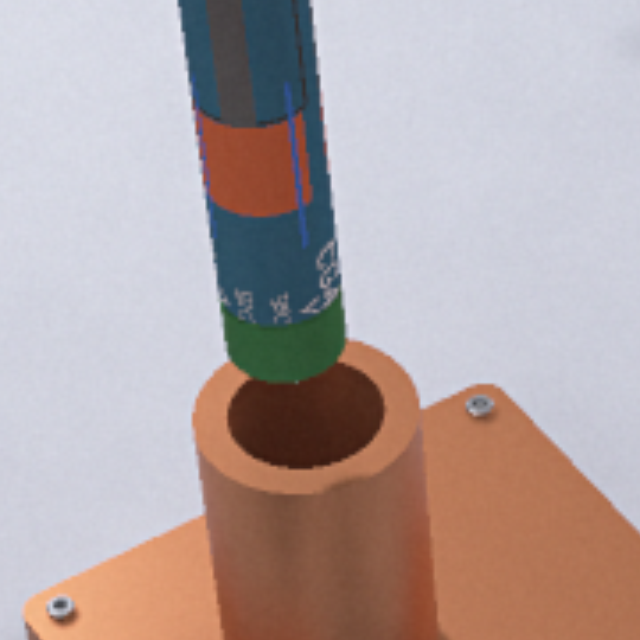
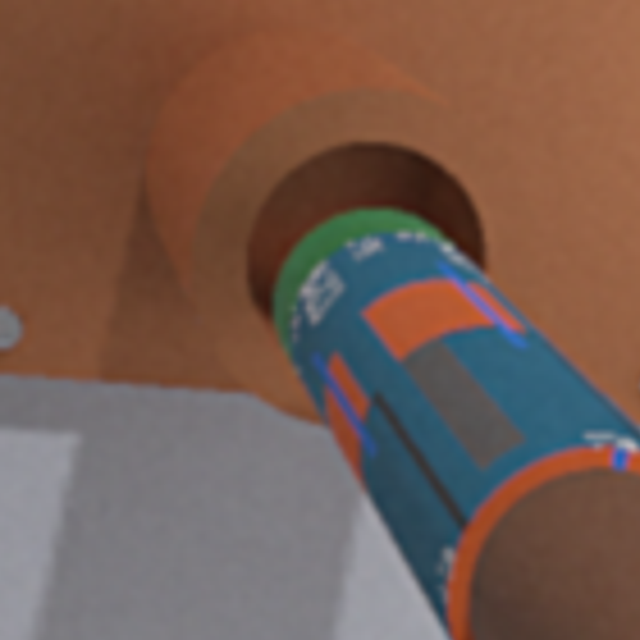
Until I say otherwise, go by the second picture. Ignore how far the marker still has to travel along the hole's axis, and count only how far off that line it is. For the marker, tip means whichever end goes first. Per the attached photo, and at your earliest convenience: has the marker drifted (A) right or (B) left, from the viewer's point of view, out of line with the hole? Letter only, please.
B

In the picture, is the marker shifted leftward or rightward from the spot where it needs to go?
It's shifted leftward.

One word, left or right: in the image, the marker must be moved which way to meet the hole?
right
